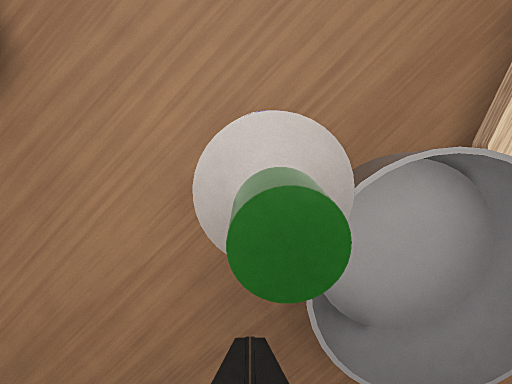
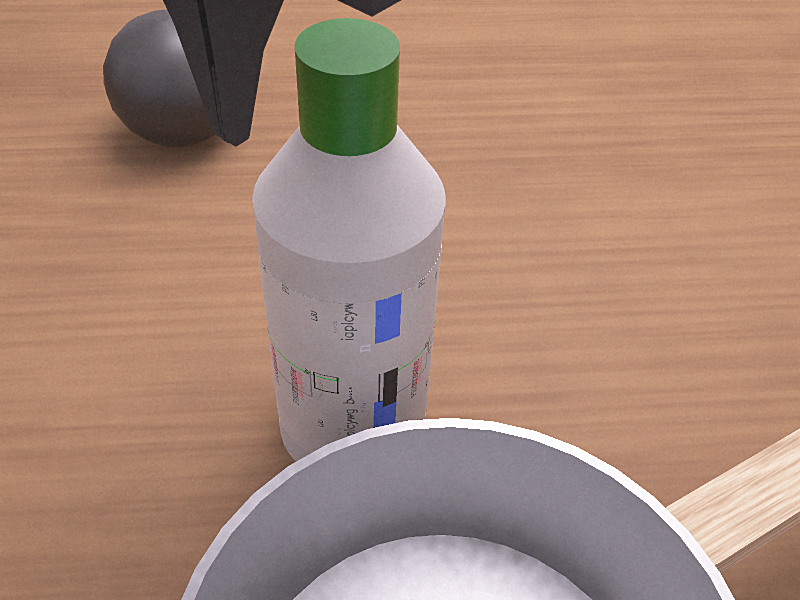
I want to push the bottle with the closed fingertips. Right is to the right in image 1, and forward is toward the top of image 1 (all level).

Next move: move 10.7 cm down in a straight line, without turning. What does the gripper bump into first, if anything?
The bottle
